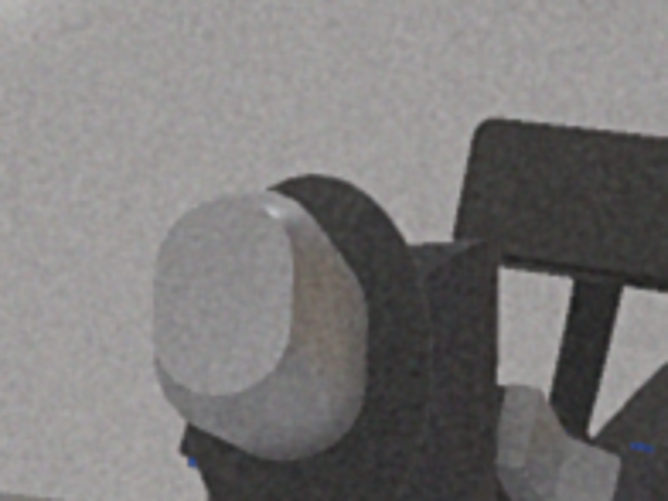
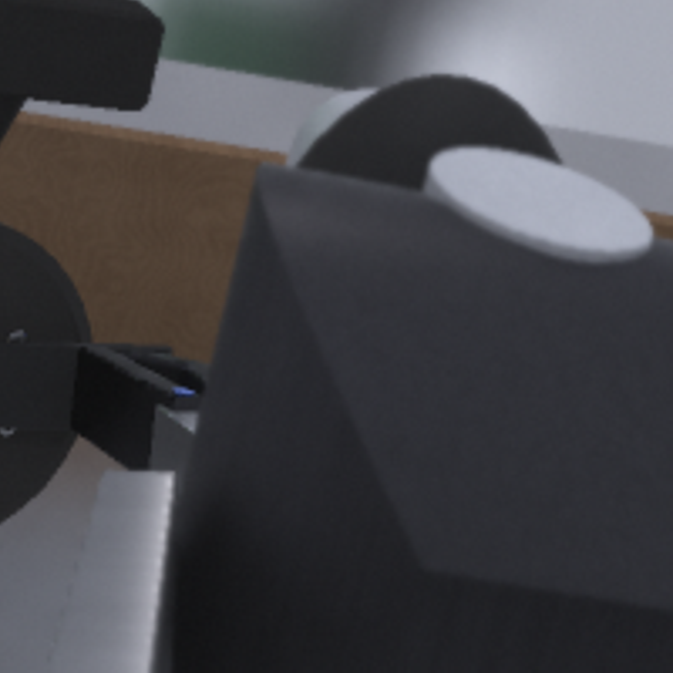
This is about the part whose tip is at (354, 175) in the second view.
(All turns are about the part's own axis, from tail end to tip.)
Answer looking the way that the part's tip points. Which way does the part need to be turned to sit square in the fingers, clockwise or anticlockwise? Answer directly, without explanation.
anticlockwise
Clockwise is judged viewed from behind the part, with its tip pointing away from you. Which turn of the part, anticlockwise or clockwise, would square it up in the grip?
anticlockwise
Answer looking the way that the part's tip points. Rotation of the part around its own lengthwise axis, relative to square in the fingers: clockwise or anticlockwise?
clockwise
